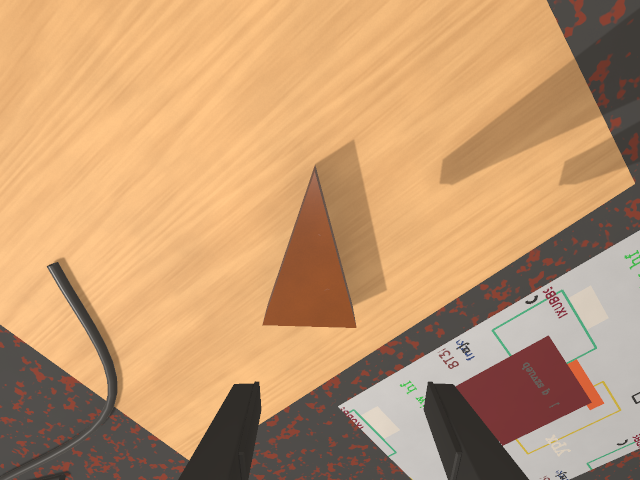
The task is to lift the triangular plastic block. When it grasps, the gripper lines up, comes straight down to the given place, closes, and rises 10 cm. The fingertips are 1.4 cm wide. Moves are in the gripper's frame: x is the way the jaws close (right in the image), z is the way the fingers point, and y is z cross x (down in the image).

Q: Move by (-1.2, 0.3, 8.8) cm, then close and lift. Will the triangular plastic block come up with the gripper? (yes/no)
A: no

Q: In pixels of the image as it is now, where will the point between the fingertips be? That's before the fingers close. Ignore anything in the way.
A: (313, 288)

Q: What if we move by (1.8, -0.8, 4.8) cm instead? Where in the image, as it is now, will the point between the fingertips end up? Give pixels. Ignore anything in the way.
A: (372, 307)

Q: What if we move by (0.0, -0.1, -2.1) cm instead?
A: (347, 443)

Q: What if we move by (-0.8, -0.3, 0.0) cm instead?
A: (322, 389)

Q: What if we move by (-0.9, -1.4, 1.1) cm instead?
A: (320, 347)

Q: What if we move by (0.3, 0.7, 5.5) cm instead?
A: (340, 325)

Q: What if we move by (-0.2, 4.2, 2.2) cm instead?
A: (333, 424)

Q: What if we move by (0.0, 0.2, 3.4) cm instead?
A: (338, 342)
